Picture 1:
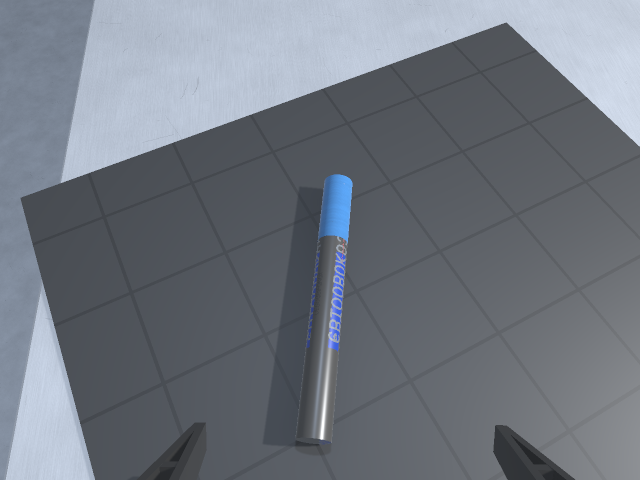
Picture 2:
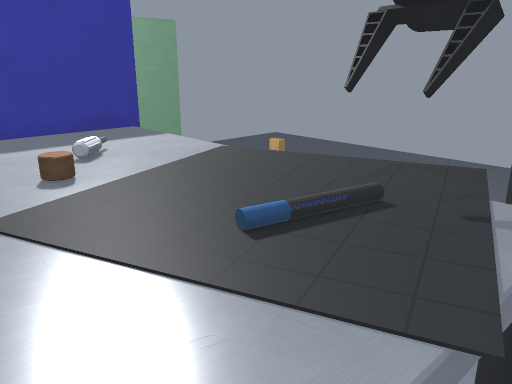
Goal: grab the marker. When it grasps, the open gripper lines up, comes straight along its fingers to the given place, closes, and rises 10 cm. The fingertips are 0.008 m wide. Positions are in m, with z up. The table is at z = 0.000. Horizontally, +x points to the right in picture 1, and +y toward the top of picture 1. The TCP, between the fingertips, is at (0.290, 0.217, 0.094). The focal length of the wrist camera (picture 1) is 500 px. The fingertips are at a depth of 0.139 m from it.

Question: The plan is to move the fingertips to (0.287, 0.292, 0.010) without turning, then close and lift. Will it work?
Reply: Yes

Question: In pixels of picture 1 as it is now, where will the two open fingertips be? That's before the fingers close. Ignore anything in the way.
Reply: (248, 301) and (408, 303)

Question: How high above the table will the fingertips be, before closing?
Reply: 0.010 m
